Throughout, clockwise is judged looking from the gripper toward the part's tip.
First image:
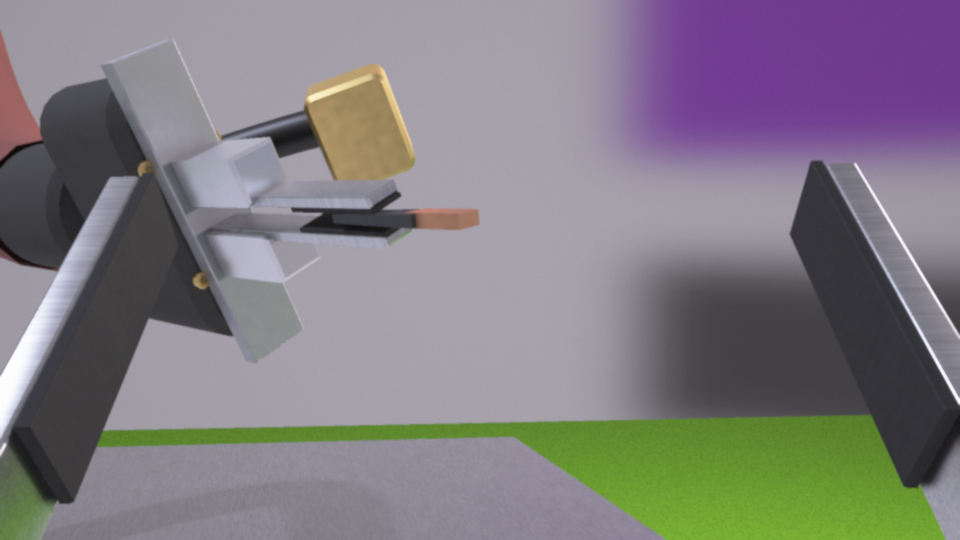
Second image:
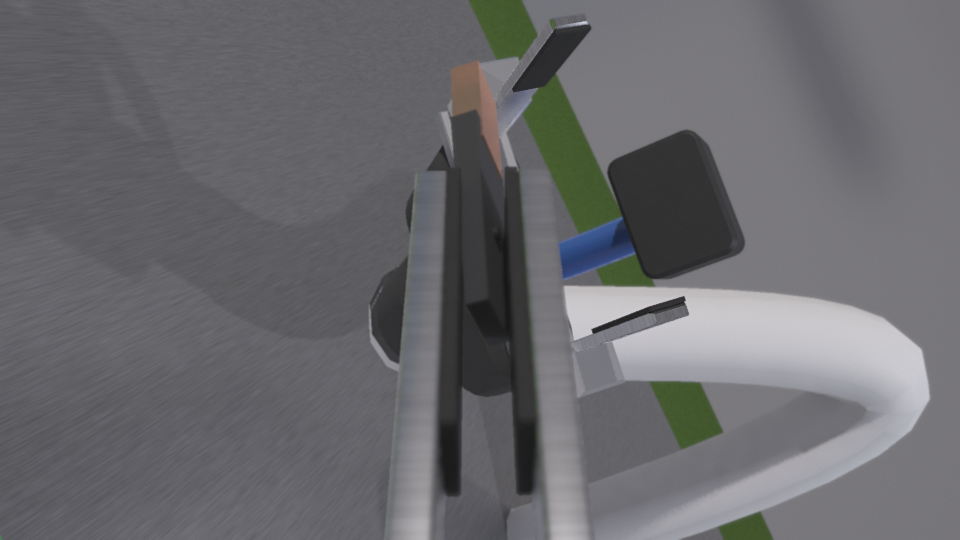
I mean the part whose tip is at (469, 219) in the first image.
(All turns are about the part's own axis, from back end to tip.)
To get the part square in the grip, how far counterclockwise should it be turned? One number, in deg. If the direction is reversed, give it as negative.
-18
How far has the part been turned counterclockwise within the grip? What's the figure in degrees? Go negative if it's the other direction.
18
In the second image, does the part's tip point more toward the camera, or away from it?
away
